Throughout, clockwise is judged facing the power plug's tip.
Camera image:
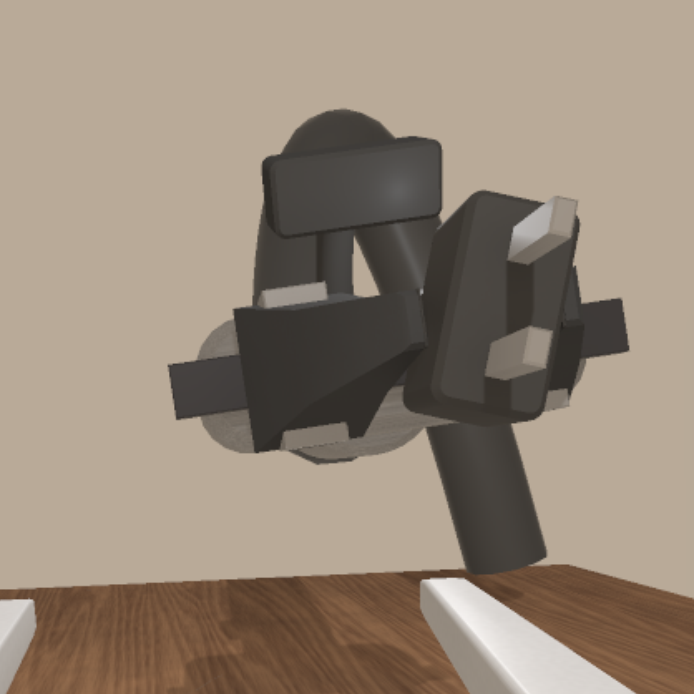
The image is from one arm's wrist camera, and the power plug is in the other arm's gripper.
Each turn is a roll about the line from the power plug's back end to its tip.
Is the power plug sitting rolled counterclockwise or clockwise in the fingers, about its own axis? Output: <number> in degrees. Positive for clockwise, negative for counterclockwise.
19.9
